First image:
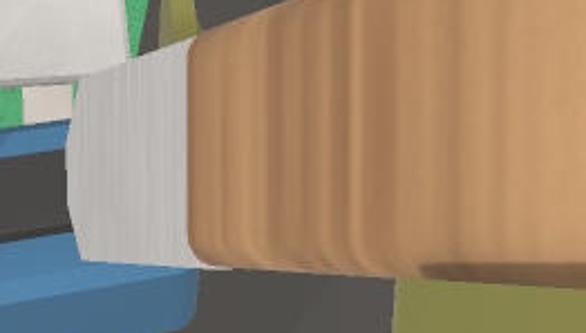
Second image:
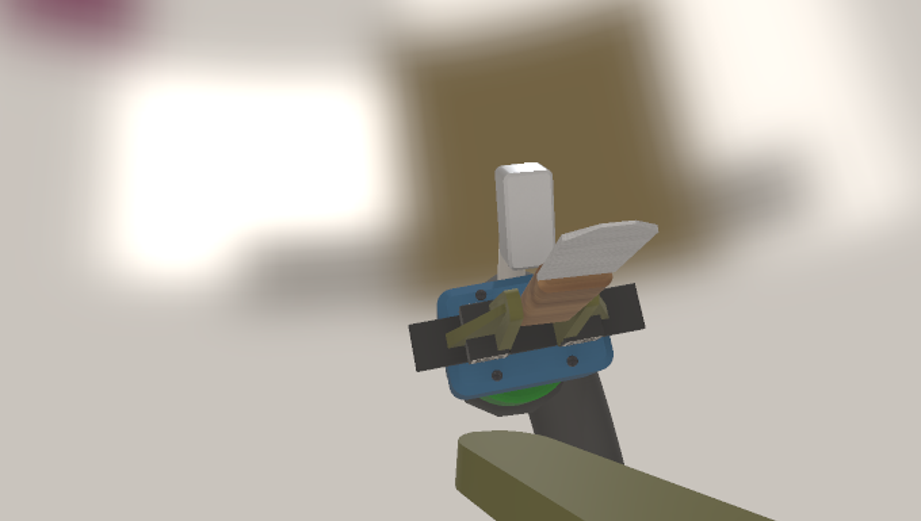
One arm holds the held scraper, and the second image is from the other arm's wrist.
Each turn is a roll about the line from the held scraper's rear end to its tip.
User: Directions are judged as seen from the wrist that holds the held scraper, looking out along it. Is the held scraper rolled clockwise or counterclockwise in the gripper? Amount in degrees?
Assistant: 4 degrees counterclockwise
